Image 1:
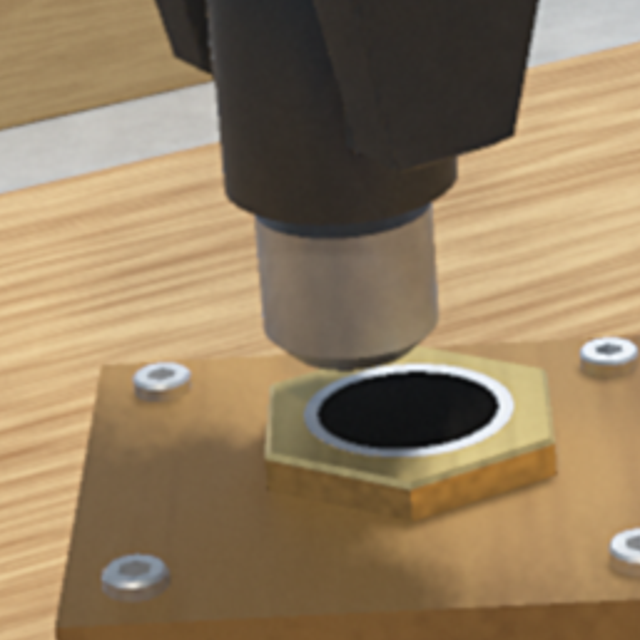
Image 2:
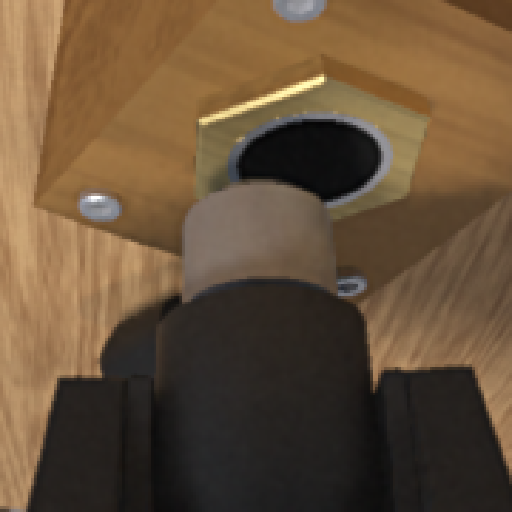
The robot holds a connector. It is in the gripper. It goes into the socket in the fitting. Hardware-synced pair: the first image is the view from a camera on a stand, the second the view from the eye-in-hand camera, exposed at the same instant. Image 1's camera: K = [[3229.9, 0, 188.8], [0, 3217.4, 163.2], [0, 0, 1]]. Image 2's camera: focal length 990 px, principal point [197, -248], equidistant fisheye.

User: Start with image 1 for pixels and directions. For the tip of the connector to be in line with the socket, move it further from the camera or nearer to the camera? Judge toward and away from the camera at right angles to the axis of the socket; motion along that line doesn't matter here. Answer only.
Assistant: Nearer

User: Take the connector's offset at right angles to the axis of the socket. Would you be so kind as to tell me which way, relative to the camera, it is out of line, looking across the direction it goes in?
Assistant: Away from the camera
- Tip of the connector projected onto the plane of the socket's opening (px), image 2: [255, 174]
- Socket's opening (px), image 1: [408, 409]
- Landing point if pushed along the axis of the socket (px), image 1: [356, 392]

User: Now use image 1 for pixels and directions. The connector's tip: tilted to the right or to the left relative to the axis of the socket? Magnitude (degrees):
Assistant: 0°
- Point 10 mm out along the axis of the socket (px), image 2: [317, 249]
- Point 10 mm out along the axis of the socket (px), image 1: [400, 292]
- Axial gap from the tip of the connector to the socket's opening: 4 mm
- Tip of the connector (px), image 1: [352, 345]
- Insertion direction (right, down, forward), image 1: [0.08, 0.93, 0.36]
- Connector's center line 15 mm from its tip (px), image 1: [339, 167]
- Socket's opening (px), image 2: [309, 164]
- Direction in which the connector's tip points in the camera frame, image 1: [0.08, 0.93, 0.36]
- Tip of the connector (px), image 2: [256, 207]

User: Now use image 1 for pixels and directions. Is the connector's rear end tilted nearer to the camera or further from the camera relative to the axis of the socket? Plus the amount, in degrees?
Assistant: 0°
